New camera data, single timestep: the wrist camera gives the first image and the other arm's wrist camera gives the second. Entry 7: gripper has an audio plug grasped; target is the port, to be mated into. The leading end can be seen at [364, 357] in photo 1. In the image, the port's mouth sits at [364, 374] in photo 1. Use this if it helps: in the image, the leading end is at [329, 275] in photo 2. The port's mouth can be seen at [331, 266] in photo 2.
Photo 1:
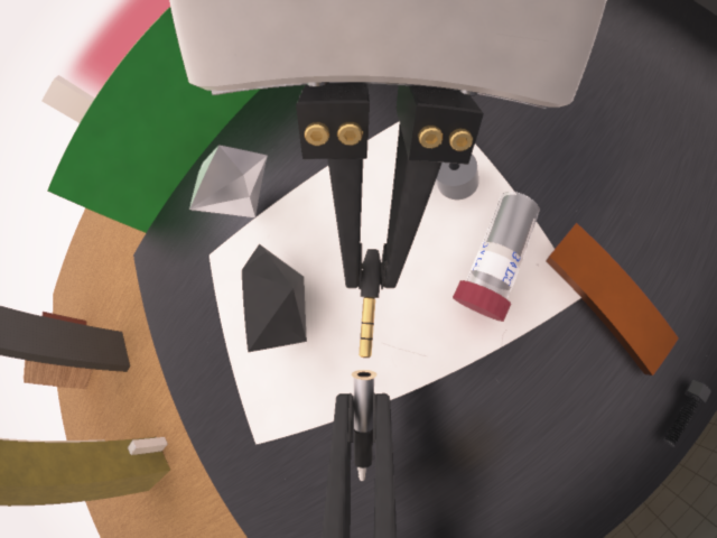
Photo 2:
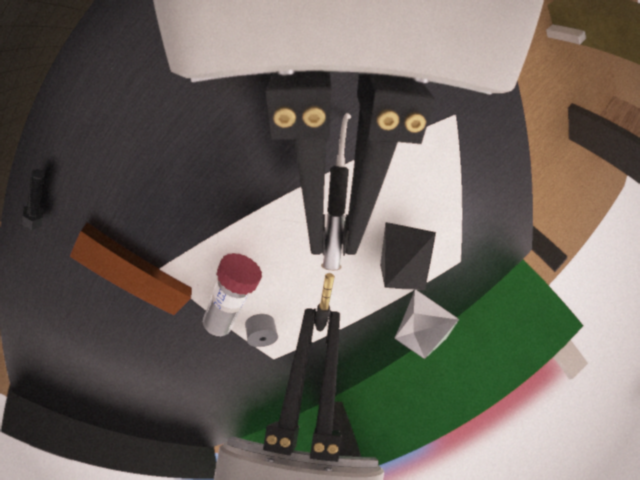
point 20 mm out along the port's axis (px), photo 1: [364, 335]
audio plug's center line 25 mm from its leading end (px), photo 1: [368, 307]
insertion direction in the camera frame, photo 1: [0.00, 1.00, 0.06]
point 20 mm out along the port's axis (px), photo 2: [328, 295]
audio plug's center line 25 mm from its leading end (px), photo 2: [324, 302]
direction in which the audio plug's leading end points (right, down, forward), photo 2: [0.12, -0.83, -0.55]
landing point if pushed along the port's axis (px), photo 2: [331, 263]
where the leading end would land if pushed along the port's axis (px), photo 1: [364, 371]
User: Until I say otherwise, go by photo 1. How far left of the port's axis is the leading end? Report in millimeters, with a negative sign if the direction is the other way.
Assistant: 0
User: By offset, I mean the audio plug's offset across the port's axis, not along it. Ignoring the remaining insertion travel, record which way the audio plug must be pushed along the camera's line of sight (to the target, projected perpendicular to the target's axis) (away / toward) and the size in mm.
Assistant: Toward, 4 mm
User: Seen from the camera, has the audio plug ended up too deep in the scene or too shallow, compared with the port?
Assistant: Too deep
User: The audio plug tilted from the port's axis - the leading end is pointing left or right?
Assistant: left
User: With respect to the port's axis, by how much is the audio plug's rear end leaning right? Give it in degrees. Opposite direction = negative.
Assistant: 4
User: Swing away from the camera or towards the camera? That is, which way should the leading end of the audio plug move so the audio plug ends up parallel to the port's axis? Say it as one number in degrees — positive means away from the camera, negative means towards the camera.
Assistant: 14
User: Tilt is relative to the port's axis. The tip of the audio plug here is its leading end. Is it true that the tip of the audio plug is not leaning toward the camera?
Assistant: No
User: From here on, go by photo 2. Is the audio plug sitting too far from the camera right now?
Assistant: Yes
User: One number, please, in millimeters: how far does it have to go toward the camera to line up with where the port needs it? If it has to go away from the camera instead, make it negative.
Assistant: +4 mm
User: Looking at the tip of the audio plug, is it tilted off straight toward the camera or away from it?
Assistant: Toward
